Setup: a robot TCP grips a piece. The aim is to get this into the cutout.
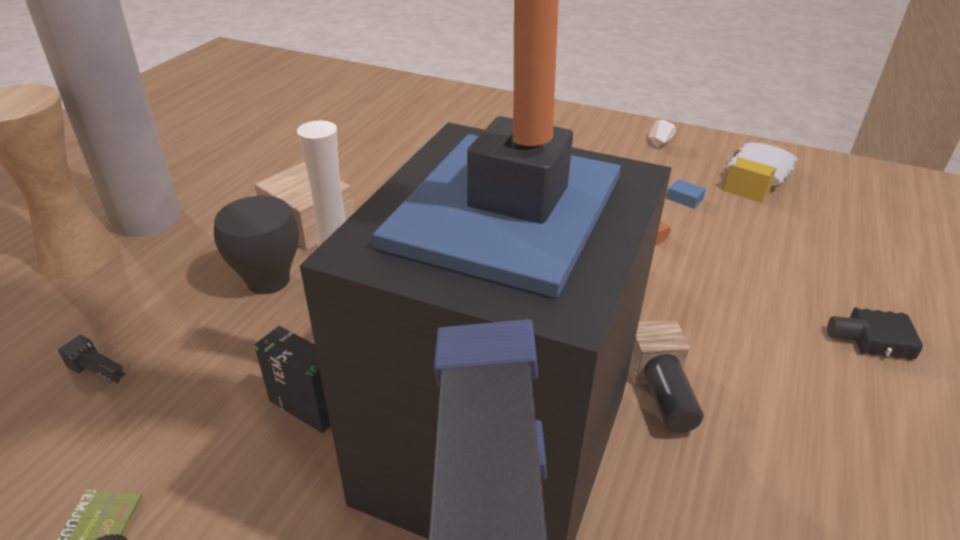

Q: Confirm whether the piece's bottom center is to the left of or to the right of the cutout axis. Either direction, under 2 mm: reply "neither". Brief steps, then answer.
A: Bottom at (530, 135), cutout at (521, 139)
Gap along the axis ≈ 4.3 mm
Pushed straight in, it lands at (529, 148)
Its miss has a component of 9.0 px right
Scale that way ≈ 3.21 px/mm
Offset = 9.0 / 3.21 = 2.8 mm
=> right
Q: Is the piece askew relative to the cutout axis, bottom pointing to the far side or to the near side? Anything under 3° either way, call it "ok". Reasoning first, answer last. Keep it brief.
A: If it were straight, the piece would be seen about 63° from end-on
It's seen about 64° from end-on
Its rear end leans 64 - 63 = 1° to the far side, so its bottom points to the near side
=> ok
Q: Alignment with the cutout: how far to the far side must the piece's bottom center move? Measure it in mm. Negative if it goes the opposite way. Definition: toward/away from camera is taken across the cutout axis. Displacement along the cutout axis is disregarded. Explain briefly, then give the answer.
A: Bottom at (530, 135), cutout at (521, 139)
Gap along the axis ≈ 4.3 mm
Pushed straight in, it lands at (529, 148)
Its miss has a component of 8.0 px to the near side
Scale that way ≈ 1.51 px/mm
Offset = 8.0 / 1.51 = 5.3 mm
=> 5.3
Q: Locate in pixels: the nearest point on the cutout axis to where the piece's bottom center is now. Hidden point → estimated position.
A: (522, 127)
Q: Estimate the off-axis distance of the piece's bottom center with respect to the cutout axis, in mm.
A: 6.0
